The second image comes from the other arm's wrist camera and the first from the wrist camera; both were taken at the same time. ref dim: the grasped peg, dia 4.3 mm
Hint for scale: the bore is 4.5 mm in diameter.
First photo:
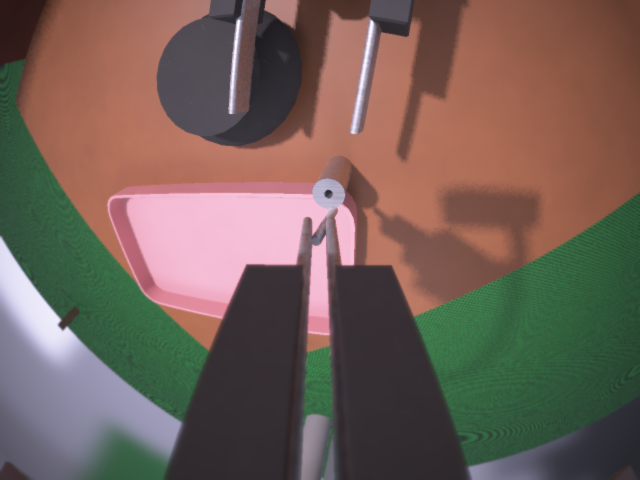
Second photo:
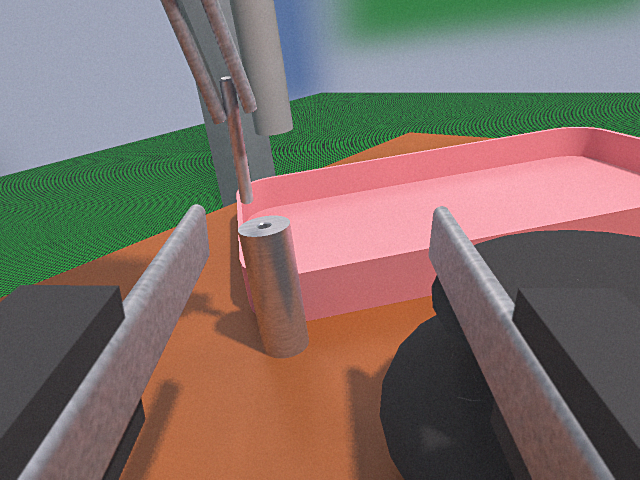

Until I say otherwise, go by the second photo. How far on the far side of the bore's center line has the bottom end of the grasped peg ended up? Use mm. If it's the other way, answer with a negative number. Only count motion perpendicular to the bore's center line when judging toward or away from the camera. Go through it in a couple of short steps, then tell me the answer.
The second photo: tip at (247, 202), bore at (264, 225)
The first photo: tip at (334, 210), bore at (328, 194)
Let g be the gap along the axis, d the offset away from the second photo's camera, and s the offset to the right in the second photo
s ≈ -3.9 mm
In the second photo it looks 8.7 mm out along the axis: 0.93 g + 0.37 d = 8.7
In the first photo it looks 6.2 mm out along the axis: 0.41 g + 0.84 d + 0.36 s = 6.2
Solving: g = 7.1 mm, d = 5.6 mm
Answer: 5.6

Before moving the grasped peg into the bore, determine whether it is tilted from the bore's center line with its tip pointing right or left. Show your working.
Tip at (247, 202)
30 mm back along its center line: (232, 112)
If it were straight, that would be at (229, 110)
The difference has a component of 2.7 px right
At about 3.35 px/mm, that's 2.7 / 3.35 = 0.8 mm
Its back end leans asin(0.8 / 30) = 2° that way, so its tip points left
Answer: left

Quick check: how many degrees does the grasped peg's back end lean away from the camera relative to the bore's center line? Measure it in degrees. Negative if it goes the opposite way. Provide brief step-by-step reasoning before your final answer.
If it were straight, the grasped peg would be seen about 72° from end-on
It's seen about 63° from end-on
Its back end leans 72 - 63 = 9° closer to the camera, so its tip points farther from the camera
Answer: -9

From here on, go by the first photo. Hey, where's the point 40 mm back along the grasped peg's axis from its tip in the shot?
(315, 241)

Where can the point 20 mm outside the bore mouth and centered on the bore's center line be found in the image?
(321, 210)

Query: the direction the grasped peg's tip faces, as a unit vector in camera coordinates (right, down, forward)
[0.22, -0.38, 0.90]

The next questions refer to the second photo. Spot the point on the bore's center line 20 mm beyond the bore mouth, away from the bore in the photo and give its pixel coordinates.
(252, 166)

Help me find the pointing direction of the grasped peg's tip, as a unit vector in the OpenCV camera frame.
[0.07, 0.84, 0.54]

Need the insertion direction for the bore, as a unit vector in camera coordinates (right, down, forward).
[0.12, 0.90, 0.41]

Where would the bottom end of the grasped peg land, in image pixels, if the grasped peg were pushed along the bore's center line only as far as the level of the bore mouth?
(251, 221)

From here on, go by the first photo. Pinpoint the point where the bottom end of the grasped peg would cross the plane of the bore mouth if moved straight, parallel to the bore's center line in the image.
(336, 204)

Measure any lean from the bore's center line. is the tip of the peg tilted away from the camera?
yes

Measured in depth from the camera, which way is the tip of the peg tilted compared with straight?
Away from the camera
